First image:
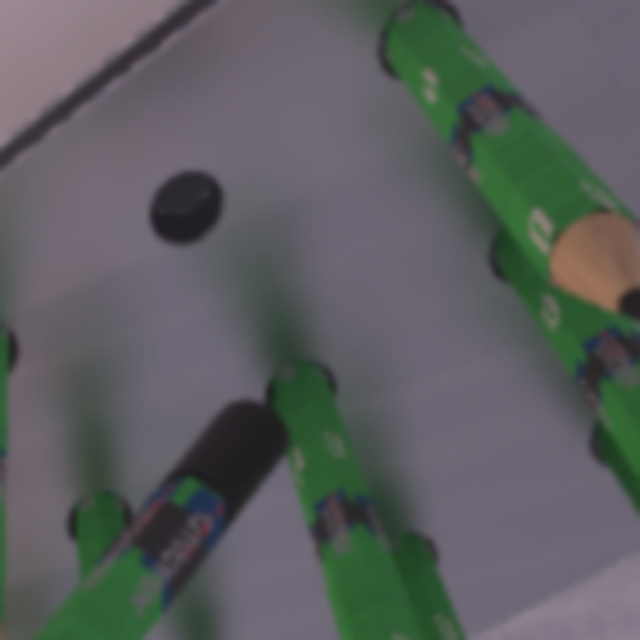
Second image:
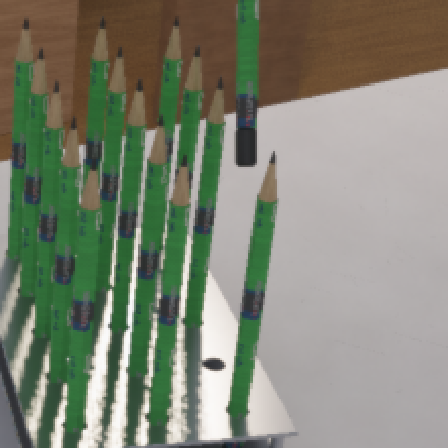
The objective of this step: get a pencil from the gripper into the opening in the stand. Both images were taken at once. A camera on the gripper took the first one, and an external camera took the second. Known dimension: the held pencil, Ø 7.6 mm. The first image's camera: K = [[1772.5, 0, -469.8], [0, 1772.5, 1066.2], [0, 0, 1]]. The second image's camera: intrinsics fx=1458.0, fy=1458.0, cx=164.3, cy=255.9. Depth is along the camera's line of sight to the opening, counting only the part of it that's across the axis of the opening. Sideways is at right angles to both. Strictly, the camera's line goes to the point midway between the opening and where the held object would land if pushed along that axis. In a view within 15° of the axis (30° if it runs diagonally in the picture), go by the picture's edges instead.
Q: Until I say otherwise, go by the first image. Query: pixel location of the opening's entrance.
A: (186, 208)

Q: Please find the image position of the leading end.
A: (254, 429)

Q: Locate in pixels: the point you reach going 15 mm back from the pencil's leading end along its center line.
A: (181, 522)

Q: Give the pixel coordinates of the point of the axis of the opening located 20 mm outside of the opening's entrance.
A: (197, 253)

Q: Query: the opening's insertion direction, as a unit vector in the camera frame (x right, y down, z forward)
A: [0.21, -0.63, 0.74]

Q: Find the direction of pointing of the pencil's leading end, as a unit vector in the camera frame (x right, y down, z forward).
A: [0.60, -0.70, 0.38]

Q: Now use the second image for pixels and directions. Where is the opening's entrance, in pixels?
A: (213, 364)

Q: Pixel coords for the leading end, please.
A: (245, 166)

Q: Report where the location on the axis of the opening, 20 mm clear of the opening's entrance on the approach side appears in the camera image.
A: (219, 320)

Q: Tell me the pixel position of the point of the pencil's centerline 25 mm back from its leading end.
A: (246, 96)

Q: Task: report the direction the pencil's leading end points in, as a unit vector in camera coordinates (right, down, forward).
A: [-0.02, 1.00, -0.03]

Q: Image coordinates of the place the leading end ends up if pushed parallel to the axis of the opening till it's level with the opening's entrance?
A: (219, 366)

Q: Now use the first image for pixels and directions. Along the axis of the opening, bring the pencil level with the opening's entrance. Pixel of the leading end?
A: (191, 188)

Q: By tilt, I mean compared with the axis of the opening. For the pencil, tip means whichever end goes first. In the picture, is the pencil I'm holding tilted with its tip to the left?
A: No

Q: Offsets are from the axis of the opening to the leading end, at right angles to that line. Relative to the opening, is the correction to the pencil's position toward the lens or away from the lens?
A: Away from the lens

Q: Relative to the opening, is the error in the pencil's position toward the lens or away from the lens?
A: Toward the lens

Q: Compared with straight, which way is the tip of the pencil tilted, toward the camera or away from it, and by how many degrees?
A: Toward the camera, 4°

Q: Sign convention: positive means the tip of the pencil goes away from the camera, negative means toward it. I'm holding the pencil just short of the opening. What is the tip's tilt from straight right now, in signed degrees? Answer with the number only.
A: -4
